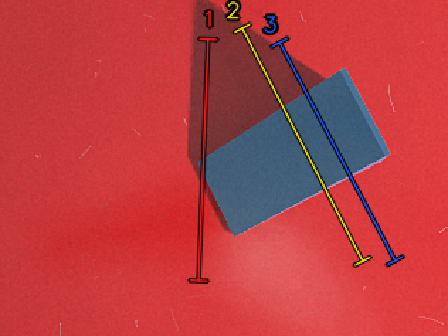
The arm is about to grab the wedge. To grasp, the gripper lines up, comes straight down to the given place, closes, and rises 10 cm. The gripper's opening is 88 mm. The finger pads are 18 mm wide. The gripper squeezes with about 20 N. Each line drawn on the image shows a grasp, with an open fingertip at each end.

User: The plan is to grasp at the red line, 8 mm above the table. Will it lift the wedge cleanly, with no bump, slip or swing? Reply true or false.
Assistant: false
